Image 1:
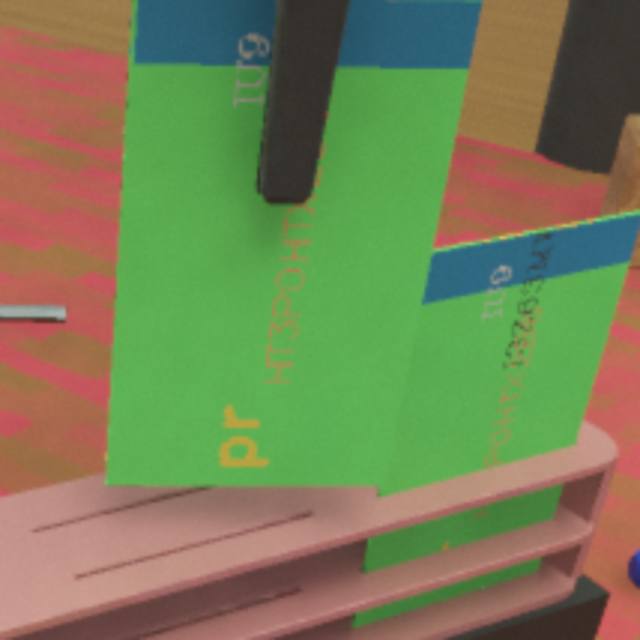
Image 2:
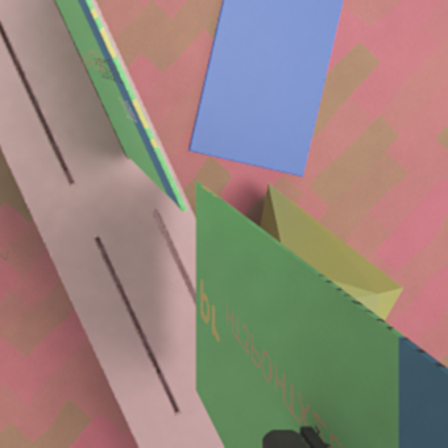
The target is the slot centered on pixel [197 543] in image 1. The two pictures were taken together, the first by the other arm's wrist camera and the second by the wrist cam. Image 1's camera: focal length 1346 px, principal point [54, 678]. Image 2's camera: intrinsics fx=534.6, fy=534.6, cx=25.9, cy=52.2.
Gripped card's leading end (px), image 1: [245, 485]
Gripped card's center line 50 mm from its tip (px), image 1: [278, 227]
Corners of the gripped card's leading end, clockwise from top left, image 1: [112, 483], [376, 484], [377, 486], [112, 486]
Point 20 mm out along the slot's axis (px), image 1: [207, 452]
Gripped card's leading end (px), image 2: [197, 285]
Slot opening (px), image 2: [195, 298]
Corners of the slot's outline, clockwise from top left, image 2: [154, 215], [158, 213], [236, 382], [232, 384]
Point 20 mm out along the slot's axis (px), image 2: [221, 336]
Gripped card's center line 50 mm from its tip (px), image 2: [293, 416]
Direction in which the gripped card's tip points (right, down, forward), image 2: [0.00, 0.00, 1.00]
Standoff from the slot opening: 11 mm
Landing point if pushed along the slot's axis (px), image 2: [184, 268]
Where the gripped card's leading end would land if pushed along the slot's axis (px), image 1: [238, 534]
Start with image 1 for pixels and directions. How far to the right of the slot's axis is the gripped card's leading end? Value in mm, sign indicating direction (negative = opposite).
+8
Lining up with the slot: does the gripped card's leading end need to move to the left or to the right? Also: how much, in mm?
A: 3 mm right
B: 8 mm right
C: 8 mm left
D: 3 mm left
C
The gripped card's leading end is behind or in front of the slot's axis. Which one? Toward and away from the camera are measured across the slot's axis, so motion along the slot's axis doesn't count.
Behind
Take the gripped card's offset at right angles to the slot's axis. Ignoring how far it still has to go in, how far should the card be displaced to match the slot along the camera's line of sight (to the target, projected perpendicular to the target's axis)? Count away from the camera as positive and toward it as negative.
-5 mm
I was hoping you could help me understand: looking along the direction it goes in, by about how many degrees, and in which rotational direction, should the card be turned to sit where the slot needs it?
24.7° counterclockwise
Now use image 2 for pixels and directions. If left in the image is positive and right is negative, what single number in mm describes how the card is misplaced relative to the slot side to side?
+3 mm
